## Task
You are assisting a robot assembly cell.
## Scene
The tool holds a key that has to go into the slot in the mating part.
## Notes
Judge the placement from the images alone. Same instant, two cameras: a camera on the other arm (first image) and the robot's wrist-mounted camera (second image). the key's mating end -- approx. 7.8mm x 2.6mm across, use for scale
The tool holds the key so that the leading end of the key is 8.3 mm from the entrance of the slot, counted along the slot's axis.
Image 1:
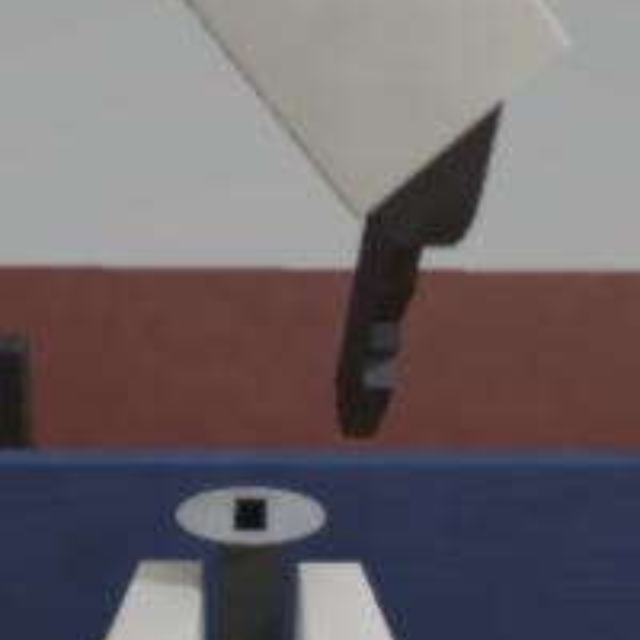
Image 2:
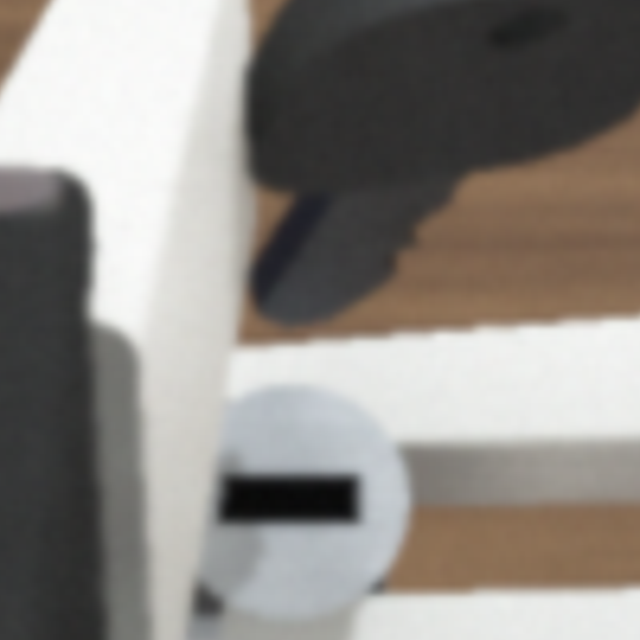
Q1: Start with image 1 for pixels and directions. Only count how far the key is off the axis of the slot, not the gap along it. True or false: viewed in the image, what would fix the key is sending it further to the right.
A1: False

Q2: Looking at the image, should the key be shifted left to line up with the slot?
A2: Yes

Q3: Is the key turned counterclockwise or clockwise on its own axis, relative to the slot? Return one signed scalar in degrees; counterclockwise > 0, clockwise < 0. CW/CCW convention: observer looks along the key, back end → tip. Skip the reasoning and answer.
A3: 15

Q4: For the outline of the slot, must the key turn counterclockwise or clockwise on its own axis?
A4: Clockwise

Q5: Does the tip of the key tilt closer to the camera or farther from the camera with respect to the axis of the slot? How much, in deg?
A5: Farther, 13°

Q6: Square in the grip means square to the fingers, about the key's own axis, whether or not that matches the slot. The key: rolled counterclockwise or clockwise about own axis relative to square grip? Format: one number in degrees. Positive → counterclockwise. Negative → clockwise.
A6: 16

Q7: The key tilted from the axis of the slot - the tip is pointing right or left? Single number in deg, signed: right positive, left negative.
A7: -7

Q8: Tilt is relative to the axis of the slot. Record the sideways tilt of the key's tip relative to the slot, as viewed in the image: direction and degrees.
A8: Left, 7°
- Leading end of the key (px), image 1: [354, 431]
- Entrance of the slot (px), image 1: [250, 514]
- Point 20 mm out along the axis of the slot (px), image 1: [252, 301]
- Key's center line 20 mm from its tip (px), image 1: [396, 225]
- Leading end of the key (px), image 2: [302, 304]
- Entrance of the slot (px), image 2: [290, 499]
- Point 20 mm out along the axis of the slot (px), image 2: [304, 416]
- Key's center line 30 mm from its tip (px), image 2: [463, 71]
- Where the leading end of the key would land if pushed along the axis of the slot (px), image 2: [296, 343]
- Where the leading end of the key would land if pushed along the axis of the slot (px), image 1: [351, 516]

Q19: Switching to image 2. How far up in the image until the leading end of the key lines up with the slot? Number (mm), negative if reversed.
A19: -9.3

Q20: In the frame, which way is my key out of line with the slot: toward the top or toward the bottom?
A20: top
